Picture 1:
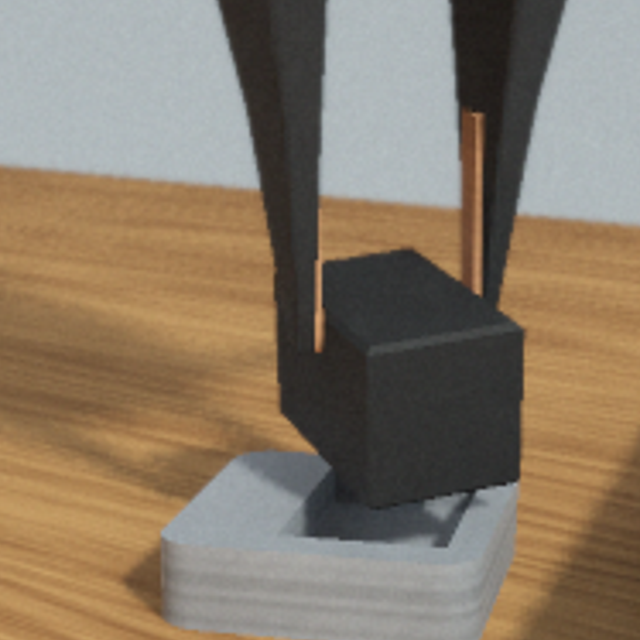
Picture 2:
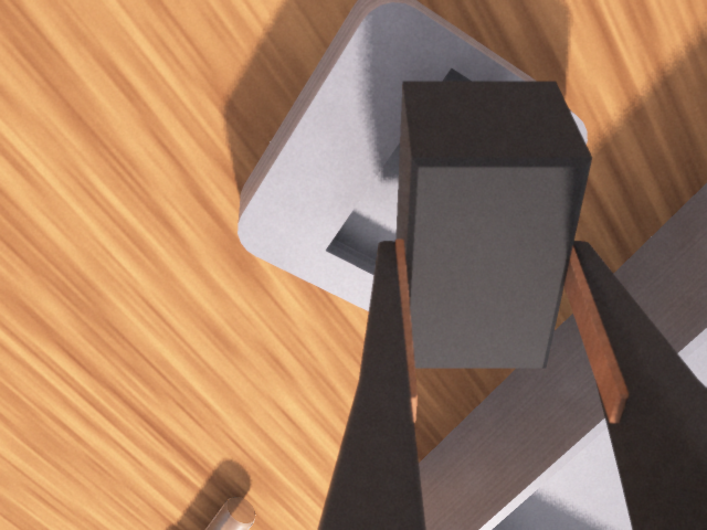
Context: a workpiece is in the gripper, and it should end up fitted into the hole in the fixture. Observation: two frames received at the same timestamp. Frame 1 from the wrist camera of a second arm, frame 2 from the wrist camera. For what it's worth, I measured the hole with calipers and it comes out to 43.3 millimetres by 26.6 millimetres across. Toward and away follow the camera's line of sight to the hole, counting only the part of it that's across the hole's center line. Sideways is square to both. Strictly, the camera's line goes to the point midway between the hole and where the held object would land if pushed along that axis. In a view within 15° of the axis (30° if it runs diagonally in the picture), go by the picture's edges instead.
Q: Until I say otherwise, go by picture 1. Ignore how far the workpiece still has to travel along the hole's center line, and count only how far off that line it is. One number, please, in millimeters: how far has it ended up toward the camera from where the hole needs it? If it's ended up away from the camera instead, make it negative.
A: -6.3 mm
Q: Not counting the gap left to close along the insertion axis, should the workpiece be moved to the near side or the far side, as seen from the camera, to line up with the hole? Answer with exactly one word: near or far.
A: near
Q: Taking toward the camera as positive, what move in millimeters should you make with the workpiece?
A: 6.3 mm
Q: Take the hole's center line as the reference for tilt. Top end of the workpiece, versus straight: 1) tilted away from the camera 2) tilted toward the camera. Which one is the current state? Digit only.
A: 2
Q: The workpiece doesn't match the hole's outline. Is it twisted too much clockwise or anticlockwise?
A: anticlockwise
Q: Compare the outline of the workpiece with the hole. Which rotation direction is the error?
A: Counterclockwise
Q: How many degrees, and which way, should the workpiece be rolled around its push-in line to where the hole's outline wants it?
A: 33.0° clockwise.
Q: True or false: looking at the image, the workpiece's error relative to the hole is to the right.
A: True
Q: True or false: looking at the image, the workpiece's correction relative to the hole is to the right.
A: False
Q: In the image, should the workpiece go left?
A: Yes
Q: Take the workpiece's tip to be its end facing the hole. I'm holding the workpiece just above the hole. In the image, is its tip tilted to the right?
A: Yes
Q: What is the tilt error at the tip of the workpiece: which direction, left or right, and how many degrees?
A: Right, 1.7°
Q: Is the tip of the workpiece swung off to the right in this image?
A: Yes.
